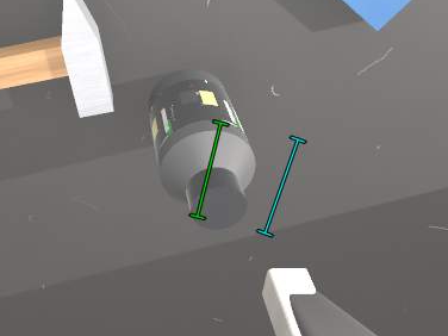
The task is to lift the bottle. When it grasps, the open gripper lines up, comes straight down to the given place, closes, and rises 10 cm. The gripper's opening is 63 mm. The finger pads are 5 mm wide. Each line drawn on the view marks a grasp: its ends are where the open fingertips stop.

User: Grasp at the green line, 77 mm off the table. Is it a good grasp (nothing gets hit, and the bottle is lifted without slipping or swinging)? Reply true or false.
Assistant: true
